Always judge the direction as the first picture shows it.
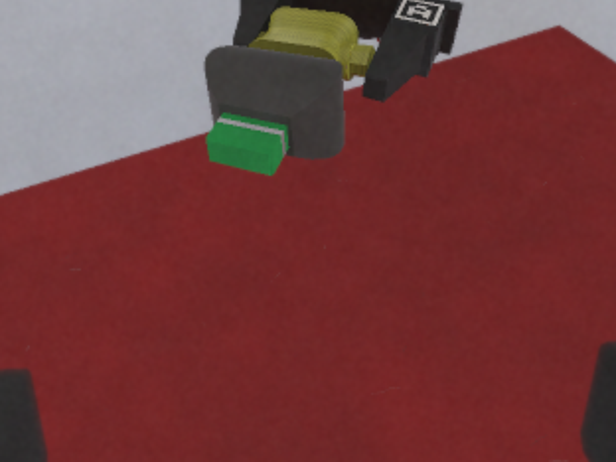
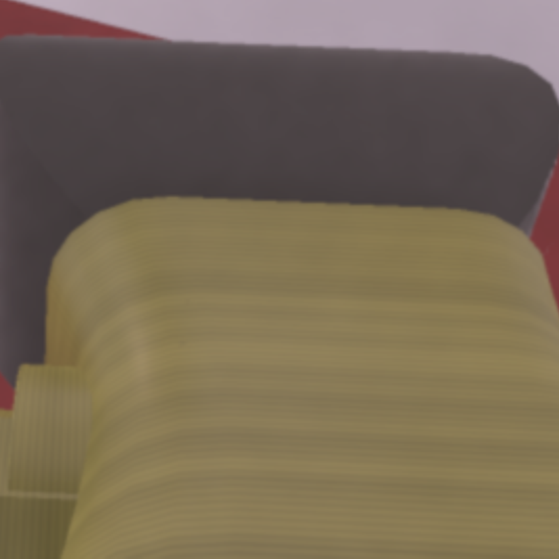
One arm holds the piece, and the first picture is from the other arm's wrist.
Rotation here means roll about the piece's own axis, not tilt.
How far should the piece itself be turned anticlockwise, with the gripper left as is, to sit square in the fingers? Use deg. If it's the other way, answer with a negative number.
-7
